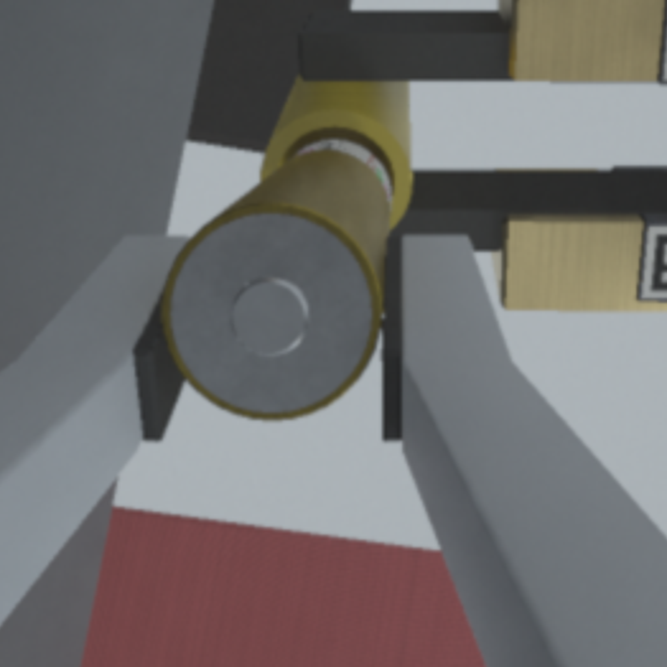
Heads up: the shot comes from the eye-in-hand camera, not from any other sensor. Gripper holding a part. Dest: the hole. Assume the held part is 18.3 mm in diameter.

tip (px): [334, 197]
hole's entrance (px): [335, 182]
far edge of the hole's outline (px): [326, 234]
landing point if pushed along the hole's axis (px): [336, 183]
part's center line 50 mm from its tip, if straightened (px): [296, 401]
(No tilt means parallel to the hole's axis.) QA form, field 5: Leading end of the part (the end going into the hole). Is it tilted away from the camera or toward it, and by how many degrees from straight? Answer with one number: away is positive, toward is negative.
16°
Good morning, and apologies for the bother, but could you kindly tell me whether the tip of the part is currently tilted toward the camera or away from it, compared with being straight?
Away
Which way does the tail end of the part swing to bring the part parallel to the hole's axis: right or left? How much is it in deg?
right, 3°
